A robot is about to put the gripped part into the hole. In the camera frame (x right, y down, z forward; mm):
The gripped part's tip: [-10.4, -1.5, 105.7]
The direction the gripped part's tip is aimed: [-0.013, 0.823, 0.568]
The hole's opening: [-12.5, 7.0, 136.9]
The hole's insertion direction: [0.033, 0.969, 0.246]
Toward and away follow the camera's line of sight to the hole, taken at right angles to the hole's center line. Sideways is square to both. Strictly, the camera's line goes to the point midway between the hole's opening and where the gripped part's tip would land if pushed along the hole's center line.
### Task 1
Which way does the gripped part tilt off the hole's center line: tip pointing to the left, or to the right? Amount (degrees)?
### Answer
0 degrees
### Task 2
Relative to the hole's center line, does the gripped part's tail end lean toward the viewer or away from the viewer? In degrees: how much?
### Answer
Toward, 21 degrees
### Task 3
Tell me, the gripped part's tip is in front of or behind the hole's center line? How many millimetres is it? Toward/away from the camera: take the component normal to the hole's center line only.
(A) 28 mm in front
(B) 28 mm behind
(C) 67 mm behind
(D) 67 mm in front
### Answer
A
